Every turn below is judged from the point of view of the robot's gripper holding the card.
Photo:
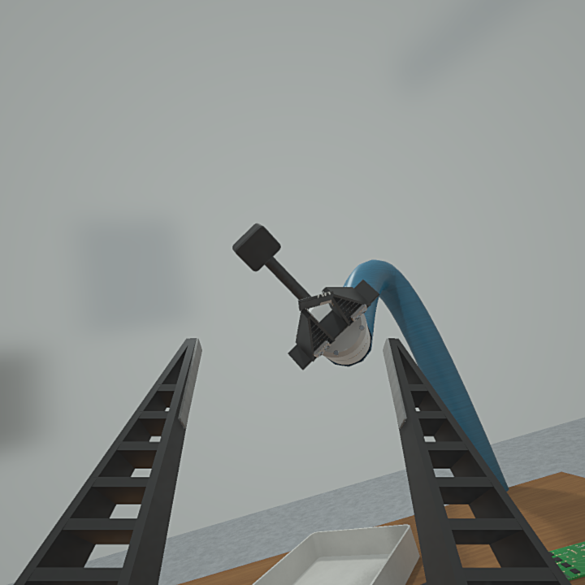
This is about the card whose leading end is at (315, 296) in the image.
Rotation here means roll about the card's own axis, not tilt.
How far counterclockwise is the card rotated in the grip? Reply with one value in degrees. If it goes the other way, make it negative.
28
